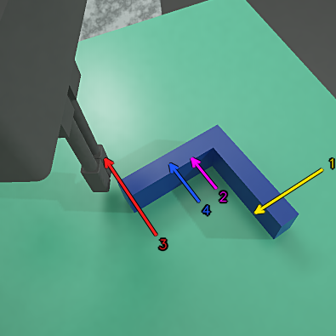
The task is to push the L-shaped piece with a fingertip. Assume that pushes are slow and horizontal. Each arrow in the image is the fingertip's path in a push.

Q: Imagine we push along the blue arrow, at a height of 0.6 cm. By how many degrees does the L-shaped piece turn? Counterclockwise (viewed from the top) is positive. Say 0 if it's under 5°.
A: -16
